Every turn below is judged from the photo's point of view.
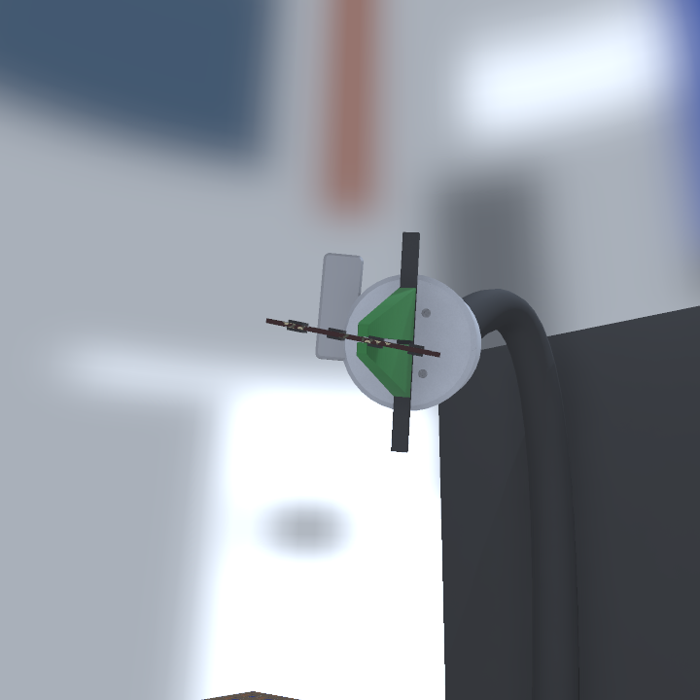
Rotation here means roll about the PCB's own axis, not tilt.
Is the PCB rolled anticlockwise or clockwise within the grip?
clockwise

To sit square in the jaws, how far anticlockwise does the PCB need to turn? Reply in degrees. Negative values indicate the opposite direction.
+8
